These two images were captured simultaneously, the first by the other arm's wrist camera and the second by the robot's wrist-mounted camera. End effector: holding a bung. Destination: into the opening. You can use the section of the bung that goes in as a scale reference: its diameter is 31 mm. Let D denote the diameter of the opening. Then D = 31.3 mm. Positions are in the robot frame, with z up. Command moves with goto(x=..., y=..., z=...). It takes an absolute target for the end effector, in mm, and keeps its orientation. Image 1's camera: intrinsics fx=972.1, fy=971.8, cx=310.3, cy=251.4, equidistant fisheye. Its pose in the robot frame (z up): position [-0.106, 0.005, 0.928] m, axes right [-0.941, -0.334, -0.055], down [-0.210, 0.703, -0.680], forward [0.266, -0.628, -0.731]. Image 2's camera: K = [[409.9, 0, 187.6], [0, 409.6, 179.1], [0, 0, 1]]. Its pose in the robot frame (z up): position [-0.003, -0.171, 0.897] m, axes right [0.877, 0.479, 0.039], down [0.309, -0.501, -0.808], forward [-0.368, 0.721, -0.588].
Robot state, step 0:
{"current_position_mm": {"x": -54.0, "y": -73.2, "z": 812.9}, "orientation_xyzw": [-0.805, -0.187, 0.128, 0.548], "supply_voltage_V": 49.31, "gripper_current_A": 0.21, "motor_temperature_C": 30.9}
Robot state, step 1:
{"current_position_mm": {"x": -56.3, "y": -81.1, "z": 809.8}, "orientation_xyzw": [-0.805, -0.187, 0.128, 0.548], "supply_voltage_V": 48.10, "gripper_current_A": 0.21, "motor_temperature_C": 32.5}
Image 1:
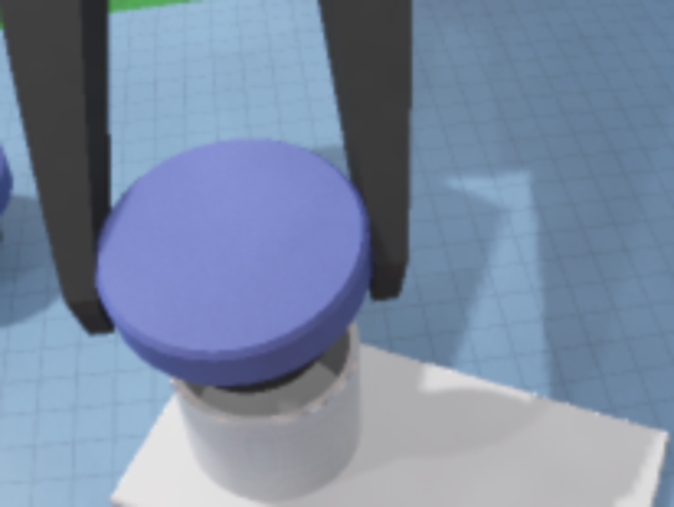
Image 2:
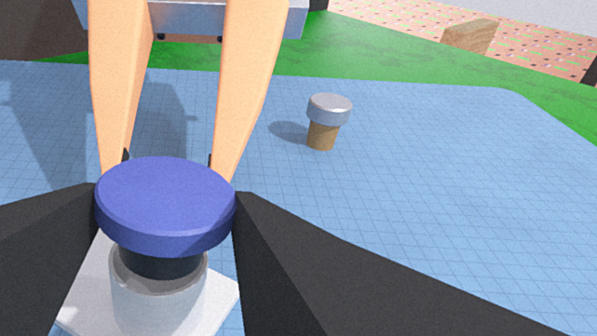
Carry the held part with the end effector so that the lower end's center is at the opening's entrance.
goto(x=-57.7, y=-80.3, z=805.6)

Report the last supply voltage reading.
48.10 V

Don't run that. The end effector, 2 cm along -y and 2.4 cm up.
goto(x=-56.3, y=-101.1, z=833.8)

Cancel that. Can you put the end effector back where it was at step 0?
goto(x=-54.0, y=-73.2, z=812.9)
